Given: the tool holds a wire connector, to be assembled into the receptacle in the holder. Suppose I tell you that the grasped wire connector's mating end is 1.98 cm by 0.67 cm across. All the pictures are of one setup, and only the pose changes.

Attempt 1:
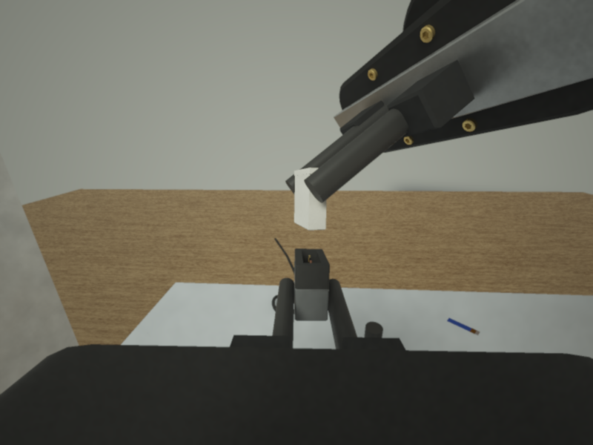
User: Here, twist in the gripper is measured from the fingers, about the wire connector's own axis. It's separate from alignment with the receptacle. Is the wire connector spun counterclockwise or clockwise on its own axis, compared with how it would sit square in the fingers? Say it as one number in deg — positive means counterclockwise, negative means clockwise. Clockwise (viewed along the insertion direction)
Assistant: 0
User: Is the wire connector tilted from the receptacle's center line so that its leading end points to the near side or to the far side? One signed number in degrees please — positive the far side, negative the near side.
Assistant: 0
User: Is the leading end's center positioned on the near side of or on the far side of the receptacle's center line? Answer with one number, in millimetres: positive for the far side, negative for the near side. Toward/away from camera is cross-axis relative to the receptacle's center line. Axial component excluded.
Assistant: -8.7
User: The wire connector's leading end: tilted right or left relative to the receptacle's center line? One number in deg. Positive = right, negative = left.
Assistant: 0
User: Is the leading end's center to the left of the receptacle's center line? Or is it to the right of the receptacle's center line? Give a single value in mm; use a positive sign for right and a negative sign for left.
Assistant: -1.1
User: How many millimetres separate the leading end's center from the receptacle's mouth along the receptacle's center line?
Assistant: 14.9 mm

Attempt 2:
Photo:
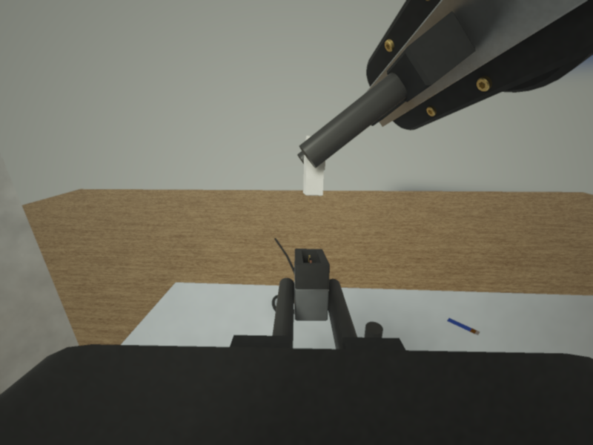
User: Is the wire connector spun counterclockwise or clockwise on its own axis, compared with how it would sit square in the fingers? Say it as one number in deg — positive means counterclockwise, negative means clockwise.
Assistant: 0
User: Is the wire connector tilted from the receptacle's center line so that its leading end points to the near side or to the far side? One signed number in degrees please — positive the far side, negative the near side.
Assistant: 0
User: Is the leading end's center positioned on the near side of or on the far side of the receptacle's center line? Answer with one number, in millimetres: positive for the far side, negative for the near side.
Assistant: 0.0
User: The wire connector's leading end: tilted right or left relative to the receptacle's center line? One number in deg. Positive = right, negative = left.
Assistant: 0
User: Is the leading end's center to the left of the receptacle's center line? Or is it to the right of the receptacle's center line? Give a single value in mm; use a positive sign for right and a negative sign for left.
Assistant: 0.0
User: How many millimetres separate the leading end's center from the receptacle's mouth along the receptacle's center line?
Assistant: 27.2 mm

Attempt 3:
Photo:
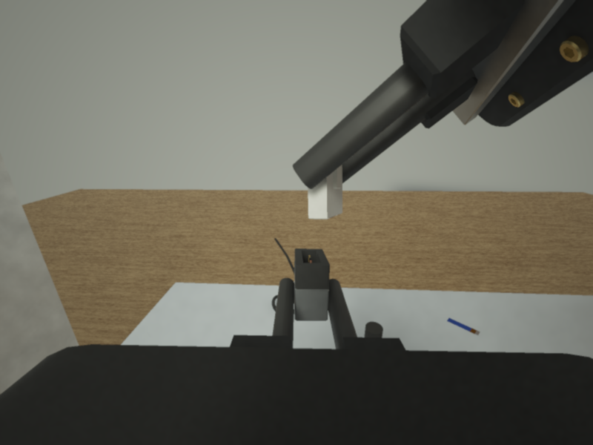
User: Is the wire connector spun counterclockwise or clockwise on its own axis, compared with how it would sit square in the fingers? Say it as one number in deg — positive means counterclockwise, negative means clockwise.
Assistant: 0
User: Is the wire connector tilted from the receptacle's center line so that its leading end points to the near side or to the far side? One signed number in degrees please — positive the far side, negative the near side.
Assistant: 0
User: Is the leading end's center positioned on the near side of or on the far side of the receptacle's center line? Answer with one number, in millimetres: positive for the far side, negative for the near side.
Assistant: -14.9
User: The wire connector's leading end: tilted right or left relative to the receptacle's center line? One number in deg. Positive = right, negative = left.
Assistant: 3
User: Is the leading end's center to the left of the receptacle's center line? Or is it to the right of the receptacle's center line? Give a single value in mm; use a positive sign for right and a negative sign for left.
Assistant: 6.1
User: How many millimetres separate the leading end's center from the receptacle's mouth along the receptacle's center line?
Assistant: 19.9 mm

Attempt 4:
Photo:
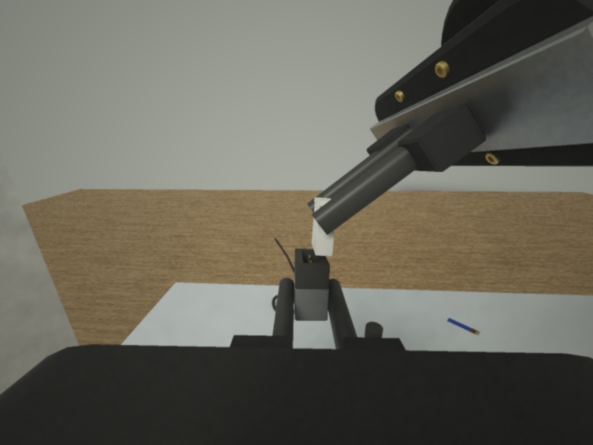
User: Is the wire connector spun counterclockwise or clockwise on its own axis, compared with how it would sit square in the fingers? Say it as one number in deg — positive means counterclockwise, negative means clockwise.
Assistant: 0
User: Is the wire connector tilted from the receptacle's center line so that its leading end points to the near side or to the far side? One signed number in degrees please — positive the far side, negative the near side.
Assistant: 0
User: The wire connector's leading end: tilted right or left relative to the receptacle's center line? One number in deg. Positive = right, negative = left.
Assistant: -3
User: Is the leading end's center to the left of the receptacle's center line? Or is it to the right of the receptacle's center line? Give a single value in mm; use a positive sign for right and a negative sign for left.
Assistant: 4.5
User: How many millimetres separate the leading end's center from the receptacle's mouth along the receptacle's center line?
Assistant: 3.0 mm

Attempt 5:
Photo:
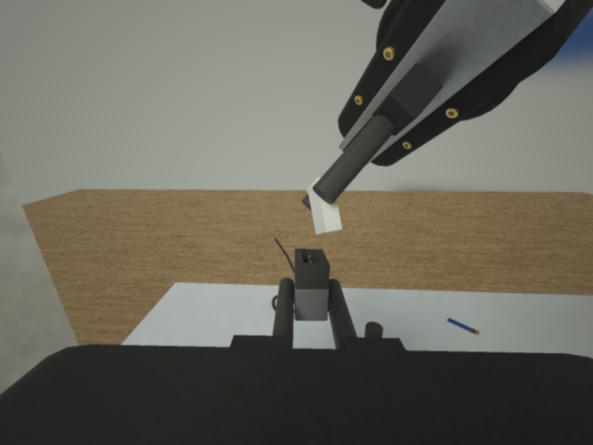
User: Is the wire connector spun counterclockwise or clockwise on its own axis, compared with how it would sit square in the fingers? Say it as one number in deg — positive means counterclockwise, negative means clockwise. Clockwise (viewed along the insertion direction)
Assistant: 0
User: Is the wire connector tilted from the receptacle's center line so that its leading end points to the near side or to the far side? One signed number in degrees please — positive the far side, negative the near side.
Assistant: -12
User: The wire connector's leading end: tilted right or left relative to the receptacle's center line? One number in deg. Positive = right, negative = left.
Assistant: 12
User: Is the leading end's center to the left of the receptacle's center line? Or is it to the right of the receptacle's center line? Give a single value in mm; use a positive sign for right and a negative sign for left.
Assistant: 7.4
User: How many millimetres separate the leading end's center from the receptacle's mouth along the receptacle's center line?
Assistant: 10.7 mm

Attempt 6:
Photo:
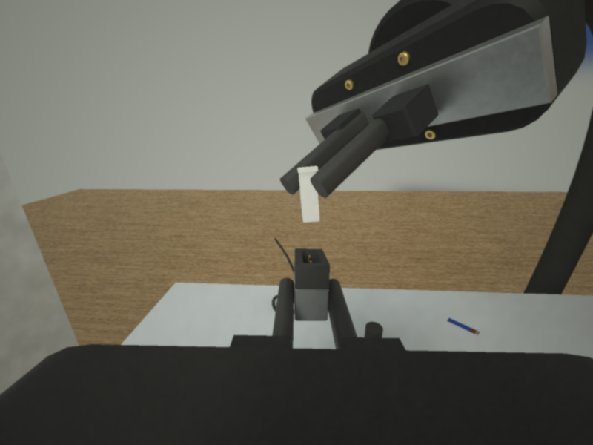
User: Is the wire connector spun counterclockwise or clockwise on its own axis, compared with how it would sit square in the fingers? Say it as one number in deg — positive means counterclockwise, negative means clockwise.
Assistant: -29
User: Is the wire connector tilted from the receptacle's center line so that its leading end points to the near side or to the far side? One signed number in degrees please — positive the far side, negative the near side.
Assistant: 3
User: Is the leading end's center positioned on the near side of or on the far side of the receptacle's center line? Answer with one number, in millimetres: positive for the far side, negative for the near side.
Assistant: 3.3
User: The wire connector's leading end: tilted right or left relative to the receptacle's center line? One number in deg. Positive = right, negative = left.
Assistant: 6
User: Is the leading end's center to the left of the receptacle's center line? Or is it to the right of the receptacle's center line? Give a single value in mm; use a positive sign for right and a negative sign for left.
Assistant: -0.6
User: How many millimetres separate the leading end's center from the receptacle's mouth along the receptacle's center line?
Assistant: 16.6 mm

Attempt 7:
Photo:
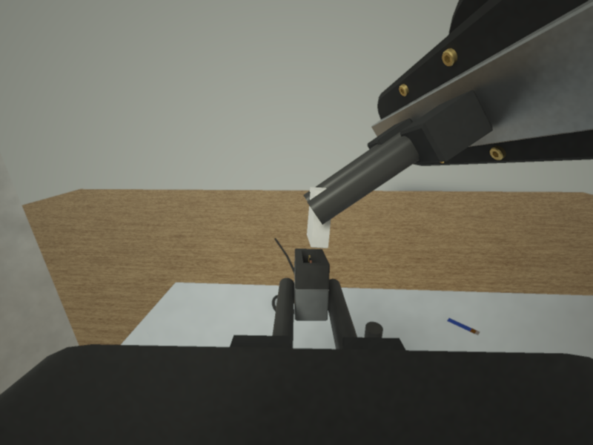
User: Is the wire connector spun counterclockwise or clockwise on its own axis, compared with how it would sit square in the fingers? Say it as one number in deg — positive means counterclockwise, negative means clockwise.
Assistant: 1
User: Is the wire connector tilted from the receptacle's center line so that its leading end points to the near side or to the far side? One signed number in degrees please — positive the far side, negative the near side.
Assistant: 2
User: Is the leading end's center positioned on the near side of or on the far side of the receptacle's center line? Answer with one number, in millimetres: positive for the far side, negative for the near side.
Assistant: -3.0
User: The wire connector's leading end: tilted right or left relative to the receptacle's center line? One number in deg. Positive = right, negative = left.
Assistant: -3
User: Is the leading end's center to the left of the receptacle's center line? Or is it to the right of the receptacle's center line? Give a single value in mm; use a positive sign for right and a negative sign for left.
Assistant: 2.4
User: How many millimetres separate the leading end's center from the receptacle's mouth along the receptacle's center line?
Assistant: 7.4 mm

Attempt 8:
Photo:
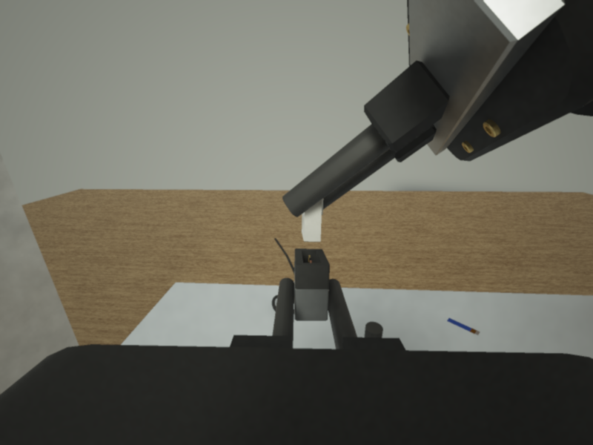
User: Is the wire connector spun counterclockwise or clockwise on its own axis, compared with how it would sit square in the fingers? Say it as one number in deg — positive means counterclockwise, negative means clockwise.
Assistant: 25
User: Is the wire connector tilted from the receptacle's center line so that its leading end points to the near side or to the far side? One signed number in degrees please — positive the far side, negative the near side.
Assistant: 0
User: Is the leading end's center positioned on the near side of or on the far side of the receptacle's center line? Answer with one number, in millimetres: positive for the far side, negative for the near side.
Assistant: -0.1
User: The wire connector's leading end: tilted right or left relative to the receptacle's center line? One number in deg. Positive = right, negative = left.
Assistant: 0
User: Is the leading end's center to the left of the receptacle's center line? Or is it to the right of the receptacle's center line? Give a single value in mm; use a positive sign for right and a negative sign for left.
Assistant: -0.3
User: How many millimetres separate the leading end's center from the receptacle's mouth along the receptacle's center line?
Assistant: 8.6 mm
